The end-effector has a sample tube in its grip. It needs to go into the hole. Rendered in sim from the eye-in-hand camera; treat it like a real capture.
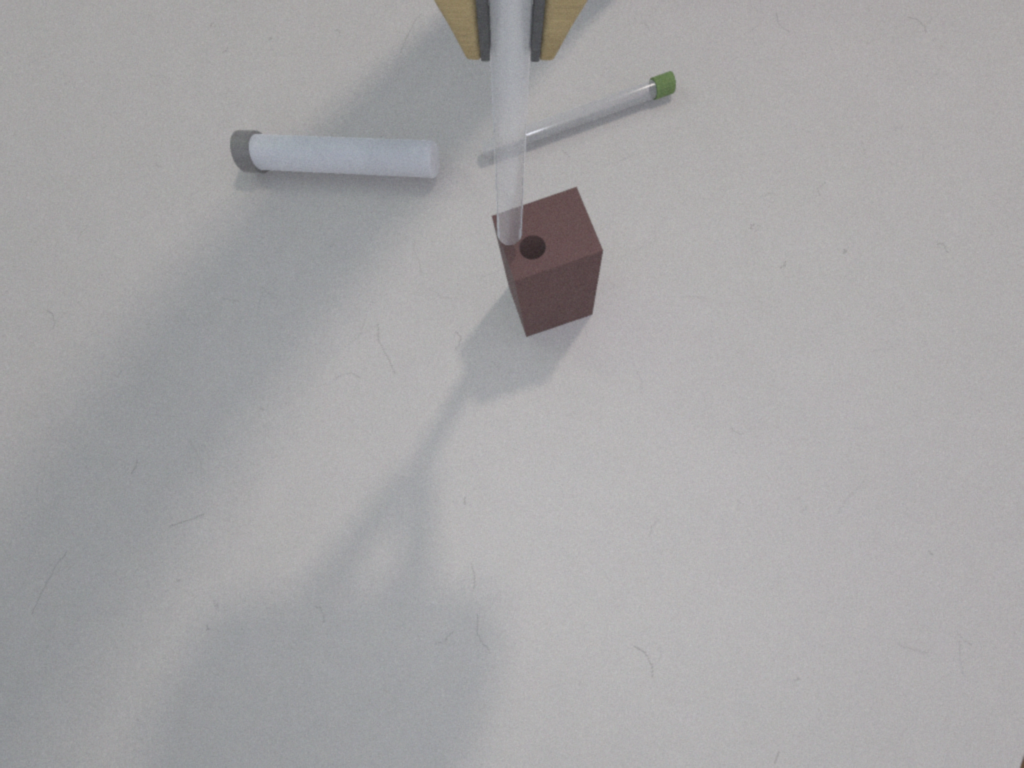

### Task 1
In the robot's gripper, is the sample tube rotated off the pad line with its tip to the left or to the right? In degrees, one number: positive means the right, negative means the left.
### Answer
0
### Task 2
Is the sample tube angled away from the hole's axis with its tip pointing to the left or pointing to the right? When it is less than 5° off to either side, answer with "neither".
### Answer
left
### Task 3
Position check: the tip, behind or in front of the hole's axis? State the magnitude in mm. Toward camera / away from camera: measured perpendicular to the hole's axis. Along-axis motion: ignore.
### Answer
2.7 mm behind
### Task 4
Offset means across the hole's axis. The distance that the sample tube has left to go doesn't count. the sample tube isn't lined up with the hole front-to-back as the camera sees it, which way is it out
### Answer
back, away from the camera
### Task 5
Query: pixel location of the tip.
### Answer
(509, 235)
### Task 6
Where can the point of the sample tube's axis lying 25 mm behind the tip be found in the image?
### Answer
(509, 189)
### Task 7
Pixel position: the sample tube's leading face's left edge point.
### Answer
(498, 236)
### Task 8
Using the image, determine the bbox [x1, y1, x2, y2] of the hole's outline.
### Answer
[519, 235, 545, 259]
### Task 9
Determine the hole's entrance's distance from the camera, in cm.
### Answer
17.7 cm
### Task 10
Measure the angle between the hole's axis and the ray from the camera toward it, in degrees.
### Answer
30
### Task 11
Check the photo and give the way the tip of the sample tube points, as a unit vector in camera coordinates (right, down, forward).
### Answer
[-0.01, 0.24, 0.97]
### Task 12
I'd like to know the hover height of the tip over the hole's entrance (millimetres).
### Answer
5.7
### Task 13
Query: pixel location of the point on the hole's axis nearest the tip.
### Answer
(531, 238)
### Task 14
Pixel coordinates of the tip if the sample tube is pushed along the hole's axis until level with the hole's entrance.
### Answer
(511, 244)
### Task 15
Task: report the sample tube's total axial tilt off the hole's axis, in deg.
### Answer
6
